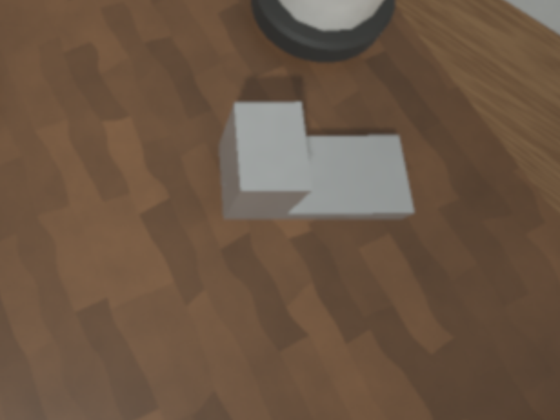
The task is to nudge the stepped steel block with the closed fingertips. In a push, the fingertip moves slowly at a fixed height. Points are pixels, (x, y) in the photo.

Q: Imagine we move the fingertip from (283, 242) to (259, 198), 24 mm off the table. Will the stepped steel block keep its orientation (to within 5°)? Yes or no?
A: No
